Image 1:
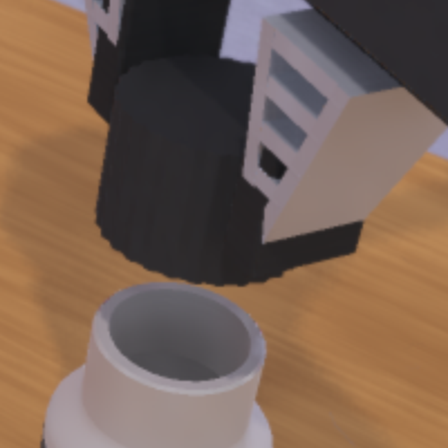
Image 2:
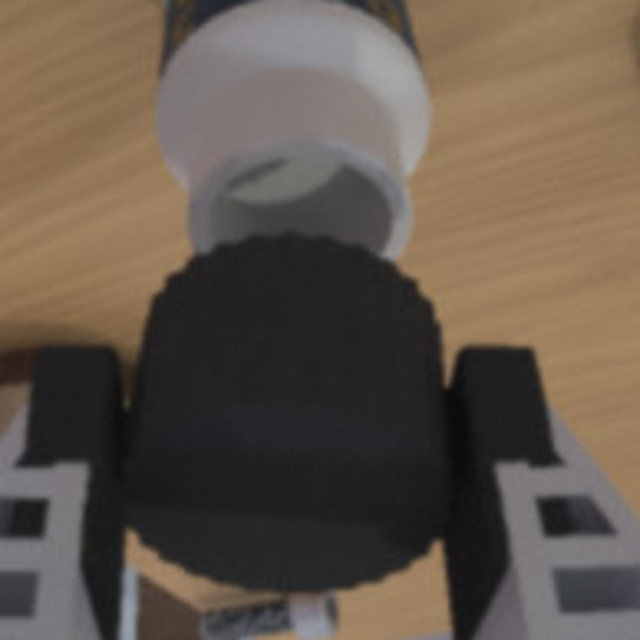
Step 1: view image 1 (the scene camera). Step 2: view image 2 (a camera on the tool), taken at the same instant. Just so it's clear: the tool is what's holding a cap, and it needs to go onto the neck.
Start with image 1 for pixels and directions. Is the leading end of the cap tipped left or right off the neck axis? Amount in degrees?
right, 1 degree
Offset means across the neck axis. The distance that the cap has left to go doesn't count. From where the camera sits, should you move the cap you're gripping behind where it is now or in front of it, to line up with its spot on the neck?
In front
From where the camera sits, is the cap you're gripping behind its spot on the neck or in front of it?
Behind
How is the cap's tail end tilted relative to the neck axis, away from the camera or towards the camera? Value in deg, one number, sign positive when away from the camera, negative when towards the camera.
5
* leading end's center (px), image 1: [199, 228]
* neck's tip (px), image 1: [179, 334]
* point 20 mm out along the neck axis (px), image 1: [199, 242]
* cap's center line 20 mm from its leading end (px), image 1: [220, 123]
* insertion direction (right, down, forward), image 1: [-0.10, 0.79, 0.60]
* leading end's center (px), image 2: [292, 345]
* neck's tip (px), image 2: [300, 228]
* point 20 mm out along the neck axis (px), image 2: [306, 342]
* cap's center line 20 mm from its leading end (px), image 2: [284, 483]
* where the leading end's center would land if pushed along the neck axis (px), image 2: [287, 223]
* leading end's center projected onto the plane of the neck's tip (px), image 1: [179, 326]
